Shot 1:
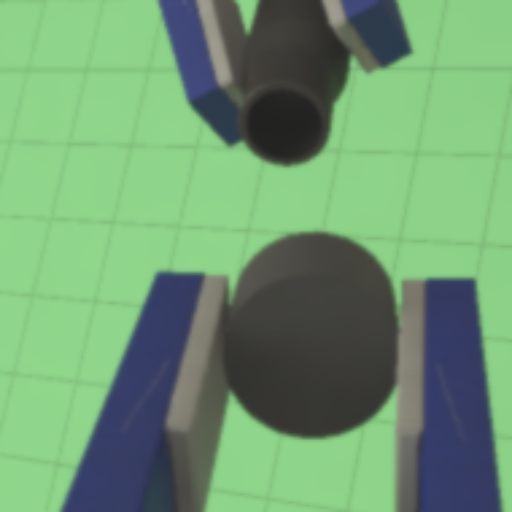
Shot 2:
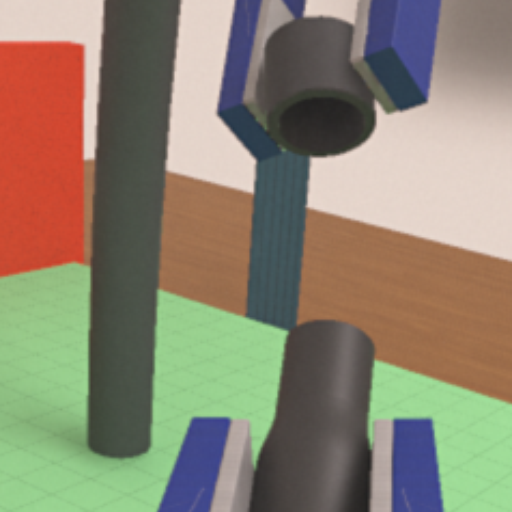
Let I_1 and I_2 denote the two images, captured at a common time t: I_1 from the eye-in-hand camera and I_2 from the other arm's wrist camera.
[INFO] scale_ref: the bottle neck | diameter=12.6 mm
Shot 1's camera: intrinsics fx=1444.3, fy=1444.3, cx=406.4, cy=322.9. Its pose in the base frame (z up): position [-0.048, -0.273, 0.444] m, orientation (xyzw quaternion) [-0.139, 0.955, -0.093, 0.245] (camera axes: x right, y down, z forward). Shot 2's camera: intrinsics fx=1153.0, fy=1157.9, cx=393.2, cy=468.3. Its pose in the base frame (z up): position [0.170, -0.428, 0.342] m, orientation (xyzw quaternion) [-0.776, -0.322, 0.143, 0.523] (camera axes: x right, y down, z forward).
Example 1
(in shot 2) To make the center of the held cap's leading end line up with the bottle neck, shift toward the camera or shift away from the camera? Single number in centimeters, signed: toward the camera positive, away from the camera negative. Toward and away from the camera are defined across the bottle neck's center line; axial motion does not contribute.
0.46

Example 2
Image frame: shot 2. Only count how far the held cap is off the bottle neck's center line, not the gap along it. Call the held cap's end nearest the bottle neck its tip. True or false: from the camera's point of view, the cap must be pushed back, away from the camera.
False

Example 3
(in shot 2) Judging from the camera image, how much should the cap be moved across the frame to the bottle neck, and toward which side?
5.4 mm toward the right

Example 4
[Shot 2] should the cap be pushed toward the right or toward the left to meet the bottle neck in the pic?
toward the right

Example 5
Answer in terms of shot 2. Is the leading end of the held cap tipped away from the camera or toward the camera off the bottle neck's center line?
Away

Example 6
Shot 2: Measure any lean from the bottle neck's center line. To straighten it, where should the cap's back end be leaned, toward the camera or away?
It should be leaned away from the camera.

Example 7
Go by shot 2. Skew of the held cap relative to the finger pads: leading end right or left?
Right

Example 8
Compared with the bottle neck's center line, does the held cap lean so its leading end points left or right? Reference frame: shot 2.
Right

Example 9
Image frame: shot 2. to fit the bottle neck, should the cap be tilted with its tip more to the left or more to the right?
left
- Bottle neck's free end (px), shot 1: (284, 125)
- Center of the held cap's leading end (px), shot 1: (314, 308)
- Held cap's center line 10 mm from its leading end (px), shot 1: (313, 343)
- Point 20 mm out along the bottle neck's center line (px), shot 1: (270, 194)
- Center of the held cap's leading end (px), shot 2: (321, 125)
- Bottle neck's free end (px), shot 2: (330, 345)
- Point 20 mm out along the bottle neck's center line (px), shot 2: (343, 233)
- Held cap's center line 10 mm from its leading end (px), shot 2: (318, 74)
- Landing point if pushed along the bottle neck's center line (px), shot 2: (289, 358)
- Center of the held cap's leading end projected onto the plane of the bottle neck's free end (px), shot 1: (336, 129)
